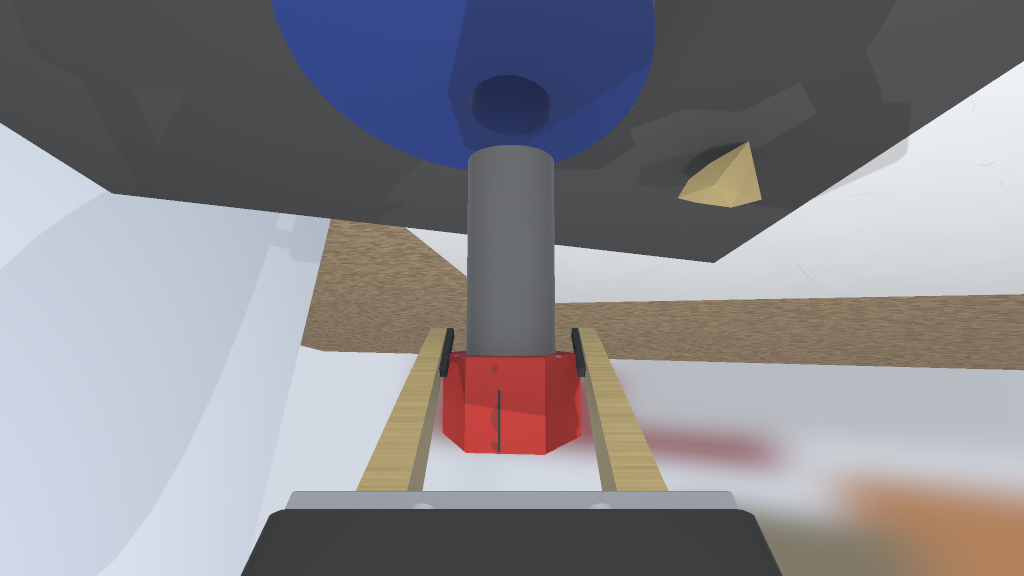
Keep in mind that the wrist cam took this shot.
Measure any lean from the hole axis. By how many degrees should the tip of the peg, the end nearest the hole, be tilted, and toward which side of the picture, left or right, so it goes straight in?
5° to the right
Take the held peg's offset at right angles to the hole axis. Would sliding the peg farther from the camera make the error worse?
No
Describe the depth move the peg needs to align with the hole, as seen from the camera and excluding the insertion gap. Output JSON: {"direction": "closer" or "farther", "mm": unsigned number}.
{"direction": "farther", "mm": 6}
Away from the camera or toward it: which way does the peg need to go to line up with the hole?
away
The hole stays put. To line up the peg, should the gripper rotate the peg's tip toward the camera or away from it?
Rotate the tip 13° away from the camera.
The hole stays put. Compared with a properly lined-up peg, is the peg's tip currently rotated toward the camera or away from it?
The tip is rotated 13° toward the camera.
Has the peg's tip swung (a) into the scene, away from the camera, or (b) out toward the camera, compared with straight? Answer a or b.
b
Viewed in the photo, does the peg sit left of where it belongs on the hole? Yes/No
No
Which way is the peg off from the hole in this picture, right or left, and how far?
Right, 2 mm
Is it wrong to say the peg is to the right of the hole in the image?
No
